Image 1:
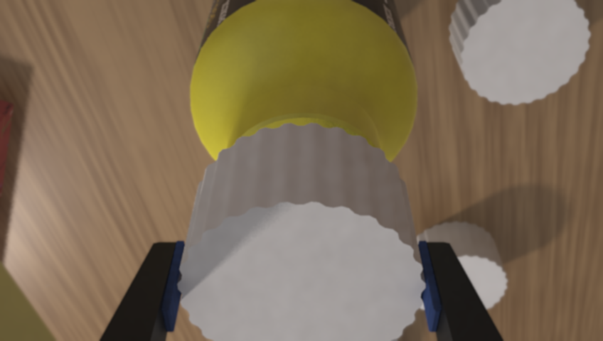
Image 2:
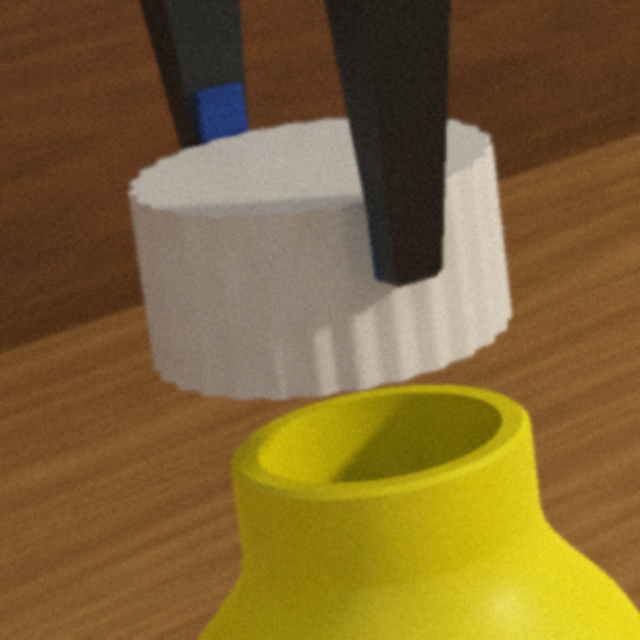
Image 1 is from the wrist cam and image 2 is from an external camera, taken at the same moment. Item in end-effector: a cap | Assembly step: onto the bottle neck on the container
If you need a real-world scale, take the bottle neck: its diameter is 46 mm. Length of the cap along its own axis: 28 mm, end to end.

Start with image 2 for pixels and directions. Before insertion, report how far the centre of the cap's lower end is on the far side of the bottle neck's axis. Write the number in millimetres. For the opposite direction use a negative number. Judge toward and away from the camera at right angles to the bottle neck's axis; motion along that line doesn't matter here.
-3
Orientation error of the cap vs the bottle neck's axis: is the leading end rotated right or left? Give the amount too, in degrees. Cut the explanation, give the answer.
0°
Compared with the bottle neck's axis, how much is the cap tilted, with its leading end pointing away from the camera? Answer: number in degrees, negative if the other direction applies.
0
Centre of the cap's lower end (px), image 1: (302, 211)
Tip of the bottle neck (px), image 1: (303, 183)
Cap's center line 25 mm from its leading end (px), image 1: (301, 286)
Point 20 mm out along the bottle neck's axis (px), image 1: (303, 232)
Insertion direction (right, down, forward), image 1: [0.00, -0.61, 0.79]
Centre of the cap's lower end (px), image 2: (335, 335)
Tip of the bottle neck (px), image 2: (381, 435)
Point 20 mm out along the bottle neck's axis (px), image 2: (365, 314)
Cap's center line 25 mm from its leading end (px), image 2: (314, 179)
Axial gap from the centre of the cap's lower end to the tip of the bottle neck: 18 mm
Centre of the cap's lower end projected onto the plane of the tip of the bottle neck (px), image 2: (349, 446)
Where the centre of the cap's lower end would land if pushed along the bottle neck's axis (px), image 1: (302, 167)
